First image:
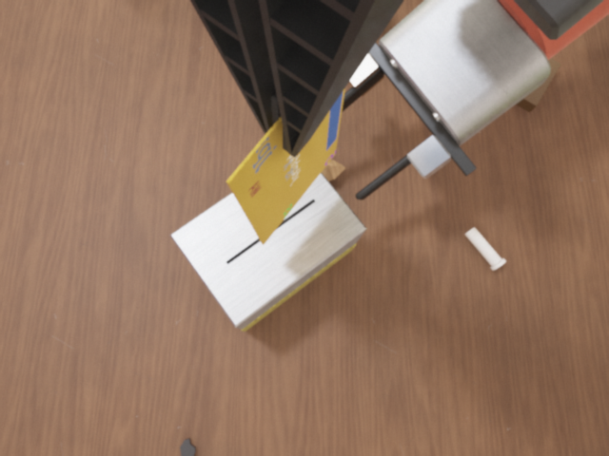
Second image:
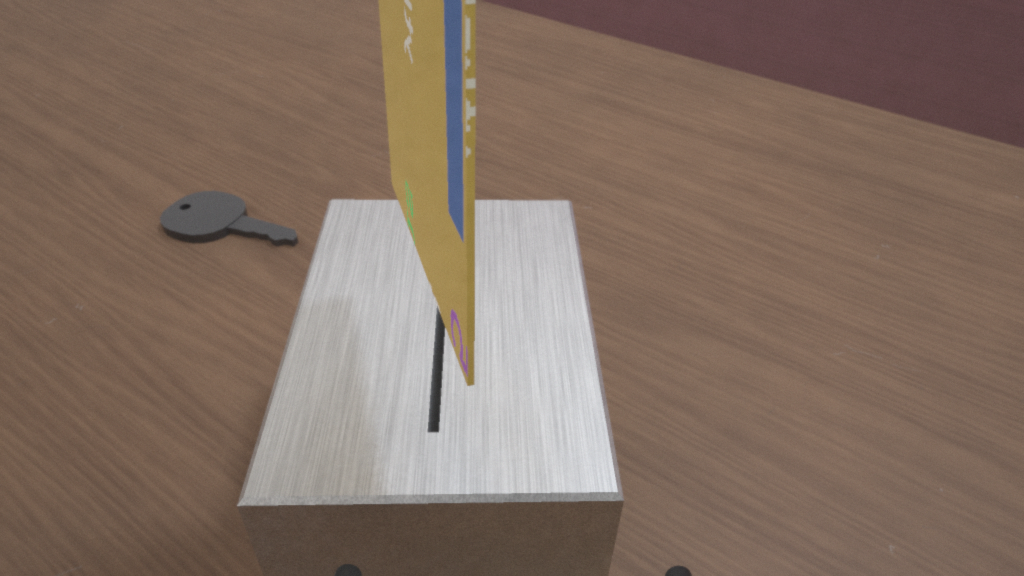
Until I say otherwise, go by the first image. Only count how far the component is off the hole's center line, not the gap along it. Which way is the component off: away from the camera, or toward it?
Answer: away
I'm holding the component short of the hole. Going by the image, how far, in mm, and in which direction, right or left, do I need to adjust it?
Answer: 13.2 mm, left
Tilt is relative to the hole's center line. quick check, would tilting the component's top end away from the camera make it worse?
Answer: no
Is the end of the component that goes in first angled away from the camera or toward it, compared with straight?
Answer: away
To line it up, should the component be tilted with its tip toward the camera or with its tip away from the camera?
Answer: Tilt it 1.7° with its tip toward the camera.
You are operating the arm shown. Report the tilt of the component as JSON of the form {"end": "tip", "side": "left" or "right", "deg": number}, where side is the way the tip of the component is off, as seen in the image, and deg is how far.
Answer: {"end": "tip", "side": "right", "deg": 3.3}
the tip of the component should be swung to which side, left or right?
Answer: left
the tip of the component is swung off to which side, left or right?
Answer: right
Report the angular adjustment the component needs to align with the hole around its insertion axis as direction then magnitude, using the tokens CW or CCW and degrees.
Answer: CW 15.4
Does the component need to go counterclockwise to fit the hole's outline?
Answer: No
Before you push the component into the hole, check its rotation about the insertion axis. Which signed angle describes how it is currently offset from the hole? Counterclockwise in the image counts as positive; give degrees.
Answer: +15.4°
